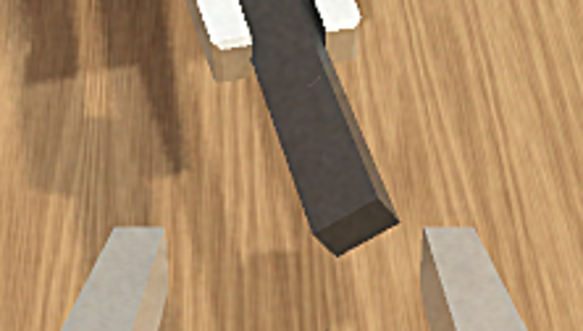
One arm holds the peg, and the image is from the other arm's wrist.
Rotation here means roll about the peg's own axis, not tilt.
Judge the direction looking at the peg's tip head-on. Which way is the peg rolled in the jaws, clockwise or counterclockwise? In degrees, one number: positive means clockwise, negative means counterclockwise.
-29.7
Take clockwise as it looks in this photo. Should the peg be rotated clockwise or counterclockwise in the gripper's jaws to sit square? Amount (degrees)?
Clockwise, 29.7°
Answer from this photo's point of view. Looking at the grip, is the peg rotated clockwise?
No
